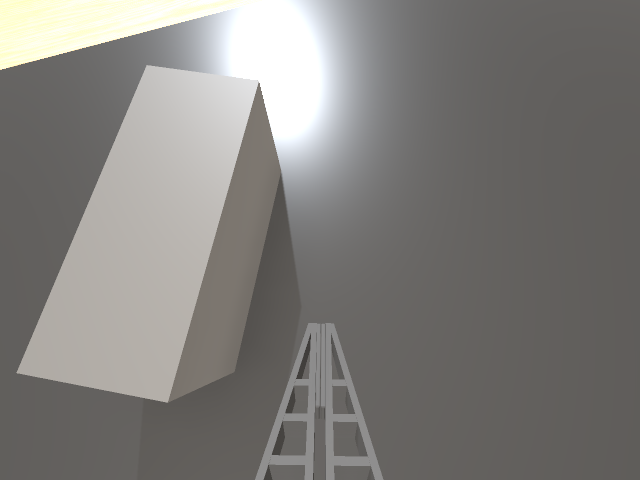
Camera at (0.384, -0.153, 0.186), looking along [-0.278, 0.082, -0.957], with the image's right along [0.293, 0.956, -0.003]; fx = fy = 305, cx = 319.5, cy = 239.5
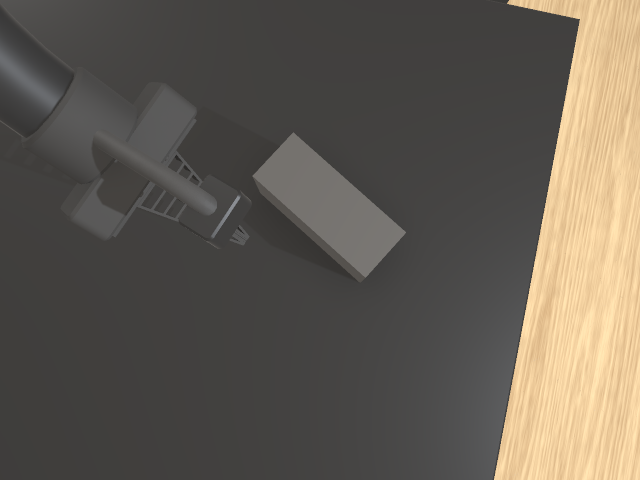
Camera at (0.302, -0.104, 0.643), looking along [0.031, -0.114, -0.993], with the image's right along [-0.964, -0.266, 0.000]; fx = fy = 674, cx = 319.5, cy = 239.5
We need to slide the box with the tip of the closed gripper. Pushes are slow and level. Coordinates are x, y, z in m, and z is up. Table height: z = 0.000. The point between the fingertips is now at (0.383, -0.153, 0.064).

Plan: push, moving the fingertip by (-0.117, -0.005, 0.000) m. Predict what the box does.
It slides, and turns counterclockwise by about 15° (seen from above).
